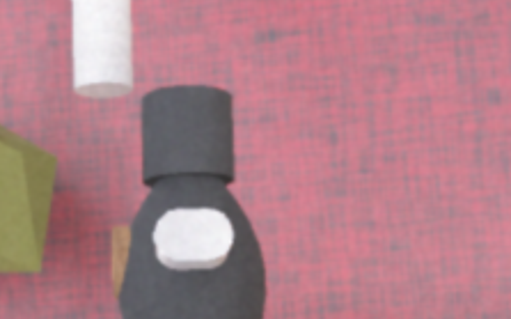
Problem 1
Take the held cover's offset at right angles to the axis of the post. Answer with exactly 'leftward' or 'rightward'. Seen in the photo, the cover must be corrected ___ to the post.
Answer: leftward
